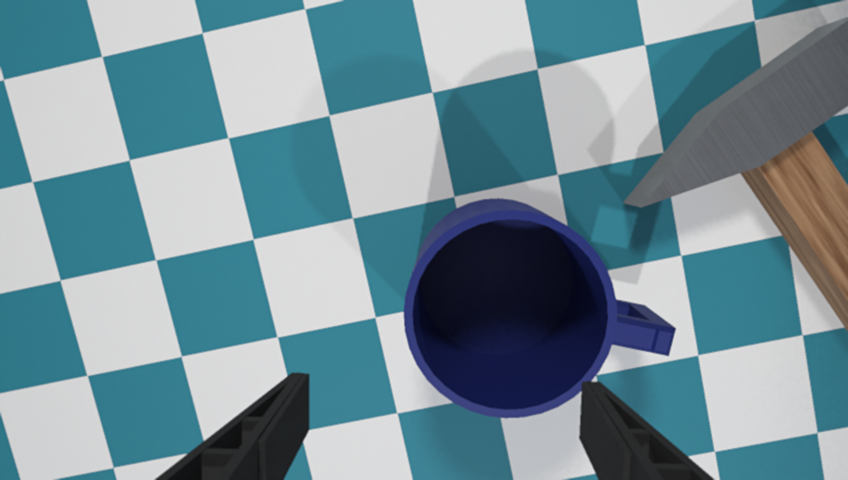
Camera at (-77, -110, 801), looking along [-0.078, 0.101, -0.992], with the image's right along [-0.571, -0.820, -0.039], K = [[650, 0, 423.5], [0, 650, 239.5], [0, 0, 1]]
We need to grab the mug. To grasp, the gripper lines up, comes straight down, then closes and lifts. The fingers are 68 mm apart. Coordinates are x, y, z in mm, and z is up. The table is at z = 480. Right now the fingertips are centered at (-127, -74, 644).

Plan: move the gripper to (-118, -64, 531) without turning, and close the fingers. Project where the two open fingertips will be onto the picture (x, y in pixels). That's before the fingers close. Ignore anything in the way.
(336, 300) and (495, 304)

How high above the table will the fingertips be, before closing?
51 mm

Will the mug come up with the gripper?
Yes.

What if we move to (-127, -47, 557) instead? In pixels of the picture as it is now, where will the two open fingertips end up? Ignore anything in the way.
(302, 356) and (476, 360)

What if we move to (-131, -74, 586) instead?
(354, 350) and (553, 356)

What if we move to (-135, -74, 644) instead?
(329, 429) and (599, 437)

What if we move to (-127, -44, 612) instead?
(254, 415) and (476, 422)

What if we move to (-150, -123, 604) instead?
(508, 328) and (731, 334)
